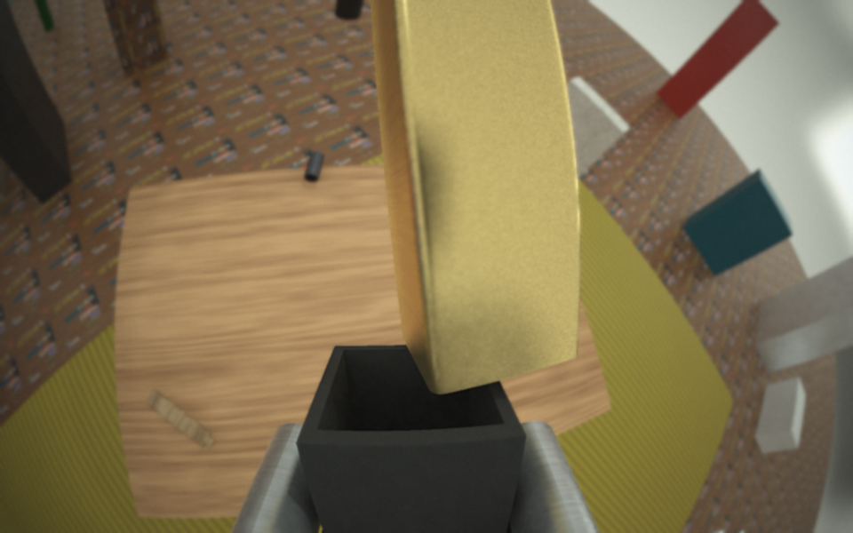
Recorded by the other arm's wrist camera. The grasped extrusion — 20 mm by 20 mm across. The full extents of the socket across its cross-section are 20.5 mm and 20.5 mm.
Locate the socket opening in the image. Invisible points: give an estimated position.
[408, 382]
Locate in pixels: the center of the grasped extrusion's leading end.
[482, 345]
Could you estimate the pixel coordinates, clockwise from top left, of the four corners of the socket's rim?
[343, 349], [471, 346], [504, 423], [316, 429]
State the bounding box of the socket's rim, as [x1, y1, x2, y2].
[316, 346, 504, 429]
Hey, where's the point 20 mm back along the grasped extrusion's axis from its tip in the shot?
[473, 201]
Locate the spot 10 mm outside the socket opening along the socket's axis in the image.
[406, 311]
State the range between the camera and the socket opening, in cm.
4.7 cm
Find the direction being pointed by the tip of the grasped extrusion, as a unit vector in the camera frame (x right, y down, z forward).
[0.09, 0.98, 0.20]
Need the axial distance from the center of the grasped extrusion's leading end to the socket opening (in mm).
3.1
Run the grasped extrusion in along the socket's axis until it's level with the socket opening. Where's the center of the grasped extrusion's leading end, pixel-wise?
[481, 364]
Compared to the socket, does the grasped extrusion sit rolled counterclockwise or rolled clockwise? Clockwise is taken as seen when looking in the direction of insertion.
Counterclockwise
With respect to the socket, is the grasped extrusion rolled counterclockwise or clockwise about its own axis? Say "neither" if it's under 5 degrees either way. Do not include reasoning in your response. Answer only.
Counterclockwise
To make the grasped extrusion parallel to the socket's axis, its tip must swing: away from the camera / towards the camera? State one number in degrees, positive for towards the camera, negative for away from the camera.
-1
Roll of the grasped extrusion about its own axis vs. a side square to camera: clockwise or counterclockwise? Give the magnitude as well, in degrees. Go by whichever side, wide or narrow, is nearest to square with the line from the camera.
21 degrees counterclockwise
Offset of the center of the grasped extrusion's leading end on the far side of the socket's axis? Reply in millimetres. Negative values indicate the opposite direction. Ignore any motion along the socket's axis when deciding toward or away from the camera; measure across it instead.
5.2
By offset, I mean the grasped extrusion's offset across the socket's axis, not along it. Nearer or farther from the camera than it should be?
farther
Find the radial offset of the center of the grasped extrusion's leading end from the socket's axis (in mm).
11.3
